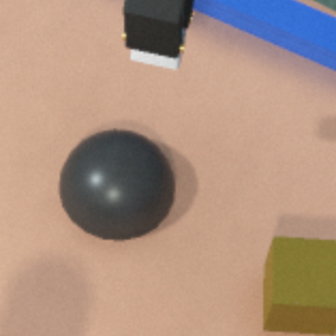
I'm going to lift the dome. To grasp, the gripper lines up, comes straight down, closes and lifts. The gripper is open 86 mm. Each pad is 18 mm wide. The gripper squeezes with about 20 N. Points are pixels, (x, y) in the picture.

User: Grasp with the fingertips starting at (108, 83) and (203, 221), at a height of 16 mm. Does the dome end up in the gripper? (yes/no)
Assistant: no
